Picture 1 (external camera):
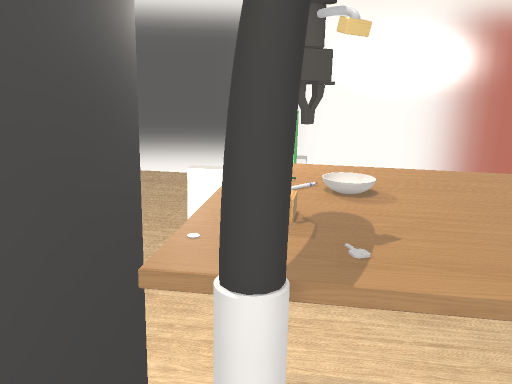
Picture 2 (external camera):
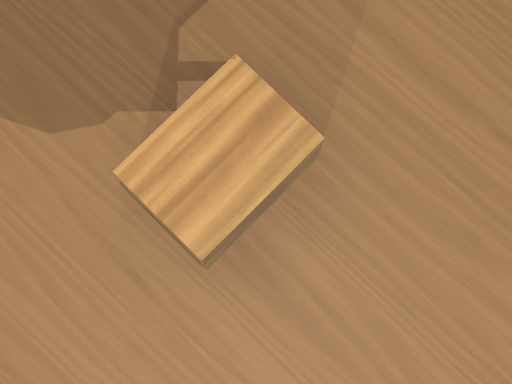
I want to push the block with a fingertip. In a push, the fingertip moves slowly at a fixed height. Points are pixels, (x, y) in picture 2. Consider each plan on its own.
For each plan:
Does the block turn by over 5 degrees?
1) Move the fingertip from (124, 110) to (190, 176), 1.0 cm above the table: Yes
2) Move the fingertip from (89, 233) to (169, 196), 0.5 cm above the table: No
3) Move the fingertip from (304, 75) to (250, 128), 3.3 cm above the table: No
